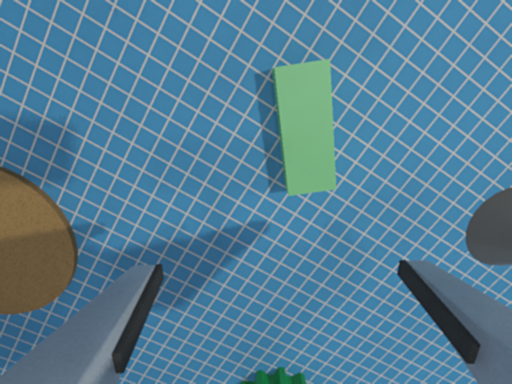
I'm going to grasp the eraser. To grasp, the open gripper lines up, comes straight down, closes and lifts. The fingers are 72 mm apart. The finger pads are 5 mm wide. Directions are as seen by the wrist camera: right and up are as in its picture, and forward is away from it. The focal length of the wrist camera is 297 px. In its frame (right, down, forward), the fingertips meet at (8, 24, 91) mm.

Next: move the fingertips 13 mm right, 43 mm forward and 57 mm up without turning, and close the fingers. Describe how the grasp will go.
It's held firmly, and lifts cleanly.

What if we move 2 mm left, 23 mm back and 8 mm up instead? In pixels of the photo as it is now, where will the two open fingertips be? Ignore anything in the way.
(124, 262) and (437, 257)

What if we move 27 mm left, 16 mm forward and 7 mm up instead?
(101, 240) and (301, 237)

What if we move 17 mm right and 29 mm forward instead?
(227, 251) and (403, 248)

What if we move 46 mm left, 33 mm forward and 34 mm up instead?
(77, 168) and (251, 166)

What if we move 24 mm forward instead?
(183, 254) and (367, 250)
